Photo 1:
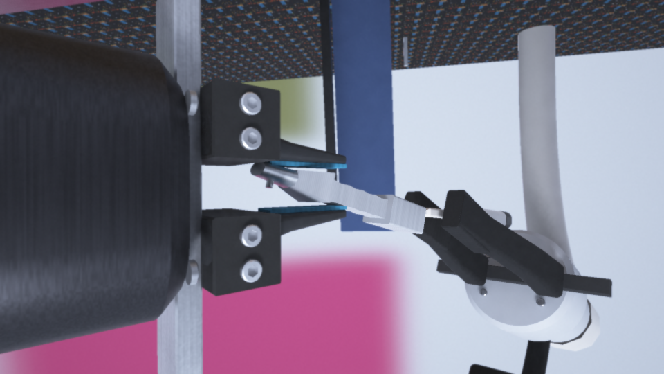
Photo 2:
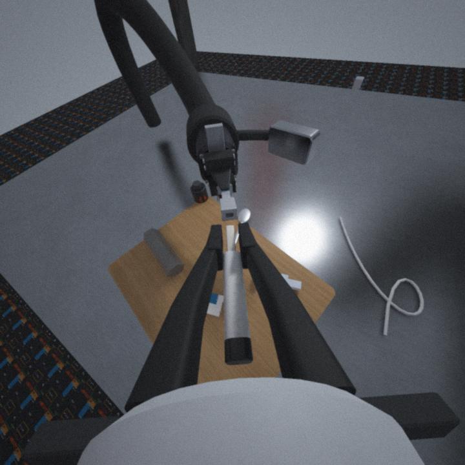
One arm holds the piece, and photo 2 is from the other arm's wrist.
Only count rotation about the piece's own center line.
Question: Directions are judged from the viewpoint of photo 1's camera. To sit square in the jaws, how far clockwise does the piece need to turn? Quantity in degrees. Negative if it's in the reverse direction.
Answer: 1
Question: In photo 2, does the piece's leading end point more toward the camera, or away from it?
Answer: toward
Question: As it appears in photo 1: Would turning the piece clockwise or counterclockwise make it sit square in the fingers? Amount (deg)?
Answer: clockwise, 1 degree
